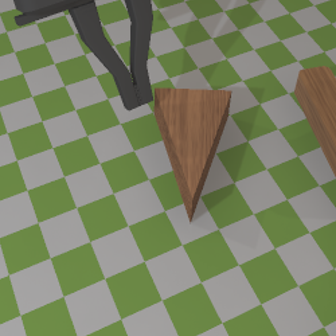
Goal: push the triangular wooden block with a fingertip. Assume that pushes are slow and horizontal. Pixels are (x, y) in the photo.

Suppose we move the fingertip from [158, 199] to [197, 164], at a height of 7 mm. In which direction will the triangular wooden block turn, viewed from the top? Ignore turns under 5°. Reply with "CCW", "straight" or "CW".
CCW
